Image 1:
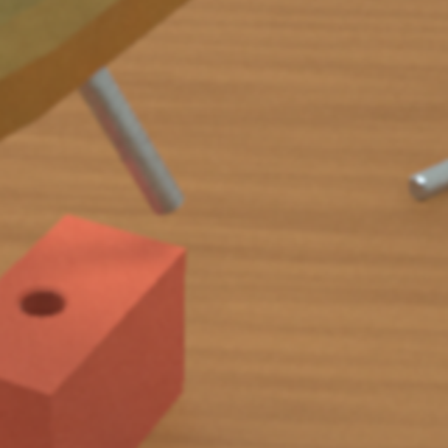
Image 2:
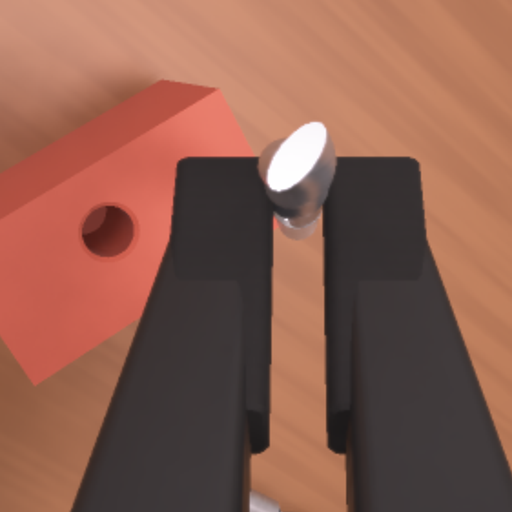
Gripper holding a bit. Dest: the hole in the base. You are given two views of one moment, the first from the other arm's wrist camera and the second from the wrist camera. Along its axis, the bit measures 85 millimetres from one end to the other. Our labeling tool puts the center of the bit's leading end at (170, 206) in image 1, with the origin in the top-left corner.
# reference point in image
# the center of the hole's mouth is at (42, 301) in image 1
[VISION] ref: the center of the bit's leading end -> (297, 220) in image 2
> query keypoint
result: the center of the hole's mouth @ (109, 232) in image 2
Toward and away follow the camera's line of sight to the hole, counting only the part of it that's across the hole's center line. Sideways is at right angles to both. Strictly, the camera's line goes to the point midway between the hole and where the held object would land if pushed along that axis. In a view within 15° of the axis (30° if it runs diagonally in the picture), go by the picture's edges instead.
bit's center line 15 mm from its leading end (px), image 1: (133, 145)
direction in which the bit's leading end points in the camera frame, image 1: [0.48, 0.74, 0.47]
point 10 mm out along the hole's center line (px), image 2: (124, 244)
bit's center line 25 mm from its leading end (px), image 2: (297, 209)
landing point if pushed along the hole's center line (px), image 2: (275, 211)
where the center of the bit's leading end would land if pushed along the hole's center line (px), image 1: (170, 247)
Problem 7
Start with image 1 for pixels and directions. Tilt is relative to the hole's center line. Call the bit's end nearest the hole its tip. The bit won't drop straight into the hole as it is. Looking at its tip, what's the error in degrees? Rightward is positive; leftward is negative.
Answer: +27.5°
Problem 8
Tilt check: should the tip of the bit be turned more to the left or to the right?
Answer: left
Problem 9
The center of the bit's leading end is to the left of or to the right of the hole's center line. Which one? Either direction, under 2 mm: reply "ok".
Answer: right
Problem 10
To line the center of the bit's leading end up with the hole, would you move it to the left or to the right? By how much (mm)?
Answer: left, 24.0 mm
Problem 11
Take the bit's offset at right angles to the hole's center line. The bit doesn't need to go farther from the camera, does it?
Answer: No, it doesn't.
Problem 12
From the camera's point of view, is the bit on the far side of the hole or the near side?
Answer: The far side
